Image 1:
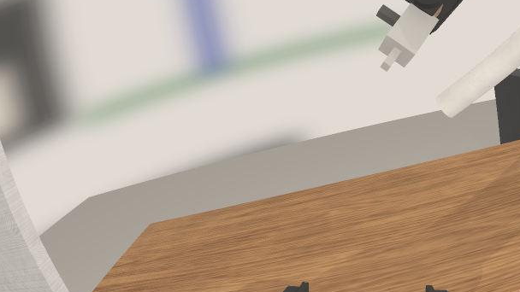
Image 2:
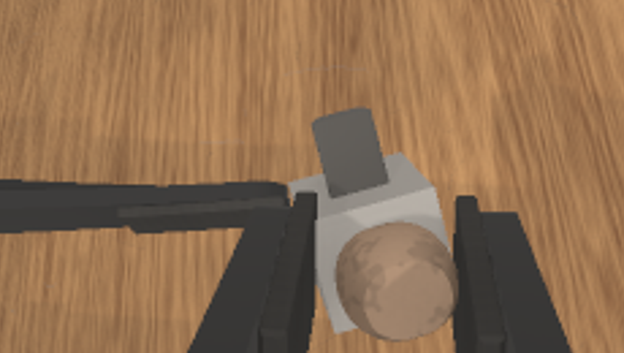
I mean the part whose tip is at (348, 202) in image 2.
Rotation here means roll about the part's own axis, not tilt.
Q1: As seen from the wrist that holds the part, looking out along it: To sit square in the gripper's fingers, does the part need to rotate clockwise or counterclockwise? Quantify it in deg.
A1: clockwise, 16 deg

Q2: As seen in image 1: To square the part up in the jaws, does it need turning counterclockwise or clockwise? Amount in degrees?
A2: counterclockwise, 16 deg

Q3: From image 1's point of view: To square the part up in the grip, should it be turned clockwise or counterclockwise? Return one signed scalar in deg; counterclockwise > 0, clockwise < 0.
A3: 16

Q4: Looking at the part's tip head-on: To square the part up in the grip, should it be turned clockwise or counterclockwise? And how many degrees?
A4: counterclockwise, 16 deg

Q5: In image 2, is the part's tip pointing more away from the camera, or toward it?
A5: away
